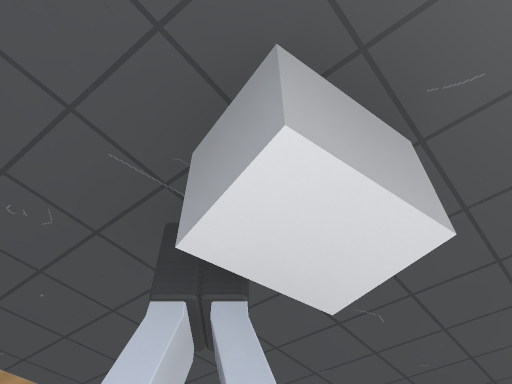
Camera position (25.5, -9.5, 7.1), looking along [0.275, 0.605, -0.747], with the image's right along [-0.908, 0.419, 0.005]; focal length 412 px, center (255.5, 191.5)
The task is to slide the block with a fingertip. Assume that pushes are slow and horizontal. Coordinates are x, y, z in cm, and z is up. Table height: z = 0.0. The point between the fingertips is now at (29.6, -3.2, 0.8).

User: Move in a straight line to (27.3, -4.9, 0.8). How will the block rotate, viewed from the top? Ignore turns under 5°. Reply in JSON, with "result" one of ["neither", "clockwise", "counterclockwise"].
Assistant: {"result": "clockwise"}
